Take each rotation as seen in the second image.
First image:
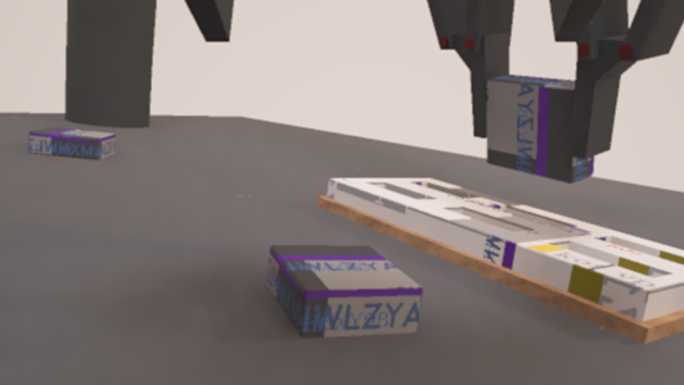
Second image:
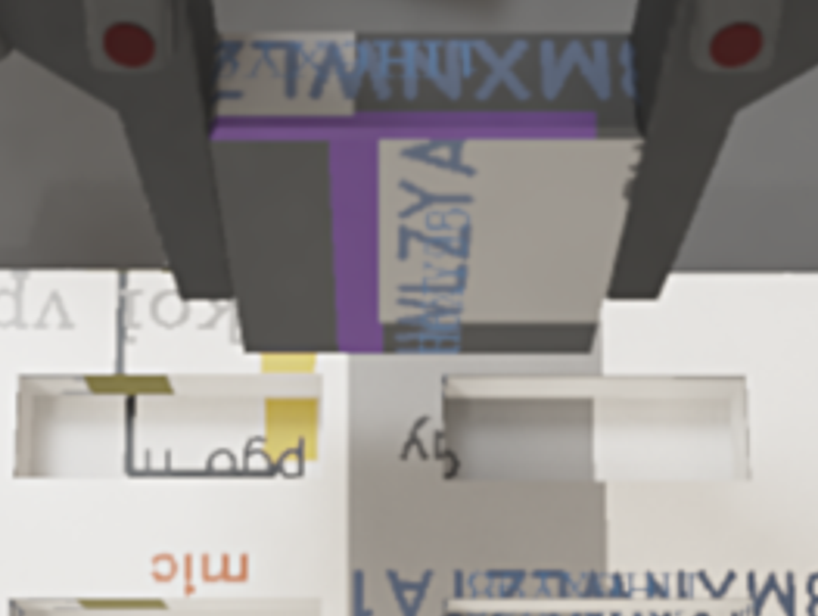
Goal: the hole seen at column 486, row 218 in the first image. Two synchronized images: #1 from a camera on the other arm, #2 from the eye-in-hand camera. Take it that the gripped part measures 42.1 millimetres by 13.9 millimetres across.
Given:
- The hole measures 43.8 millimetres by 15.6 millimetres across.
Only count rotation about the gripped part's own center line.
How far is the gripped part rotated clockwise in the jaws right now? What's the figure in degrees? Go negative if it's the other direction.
0
